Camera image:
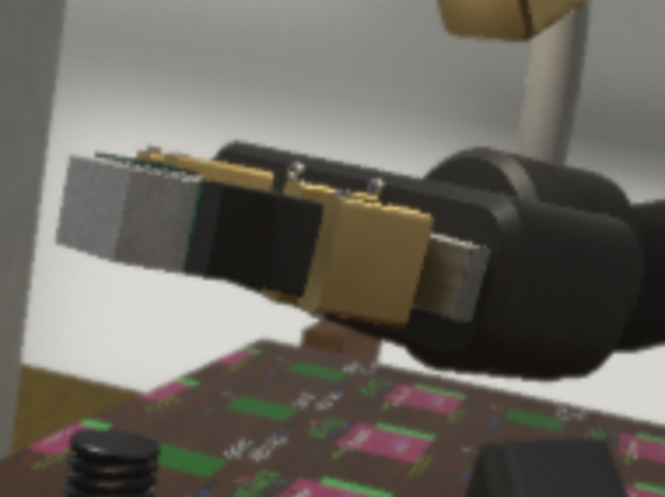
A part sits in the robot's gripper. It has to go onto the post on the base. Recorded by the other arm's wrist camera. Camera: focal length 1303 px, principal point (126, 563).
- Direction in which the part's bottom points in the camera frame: [-0.19, 0.93, 0.32]
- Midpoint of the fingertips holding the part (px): (146, 210)
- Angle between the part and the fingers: 90°
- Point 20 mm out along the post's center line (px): (128, 362)
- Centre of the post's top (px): (116, 440)
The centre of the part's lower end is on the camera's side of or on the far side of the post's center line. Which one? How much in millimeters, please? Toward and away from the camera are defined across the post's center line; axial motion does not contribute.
Hard to tell from this view: somewhere between 7.0 mm to the camera's side and 7.0 mm to the far side. I'd look again from closer, or from another side.
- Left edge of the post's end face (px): (73, 433)
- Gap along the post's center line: 44.9 mm
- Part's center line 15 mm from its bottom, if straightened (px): (155, 195)
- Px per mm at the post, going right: 4.0
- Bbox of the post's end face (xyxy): [73, 427, 159, 453]
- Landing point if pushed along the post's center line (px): (117, 440)
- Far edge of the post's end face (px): (117, 429)
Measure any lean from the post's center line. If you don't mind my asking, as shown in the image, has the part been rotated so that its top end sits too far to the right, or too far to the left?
Its top end sits 2° too far to the right.
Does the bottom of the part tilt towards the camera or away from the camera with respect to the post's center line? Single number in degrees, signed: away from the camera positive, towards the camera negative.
-2
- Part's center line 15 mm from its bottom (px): (157, 195)
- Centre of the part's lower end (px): (145, 260)
